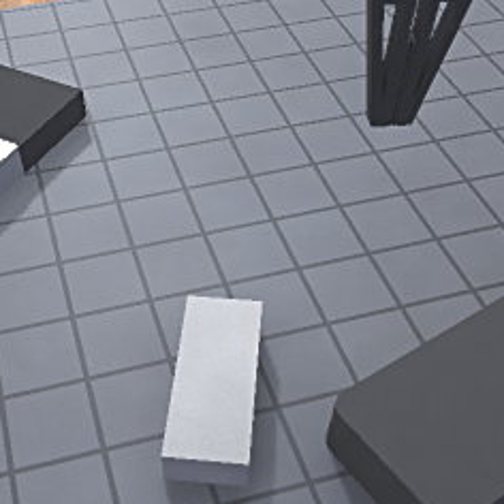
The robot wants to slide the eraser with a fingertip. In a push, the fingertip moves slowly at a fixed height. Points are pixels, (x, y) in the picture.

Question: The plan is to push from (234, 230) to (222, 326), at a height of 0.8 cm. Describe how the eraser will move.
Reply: It slides along with almost no turn.
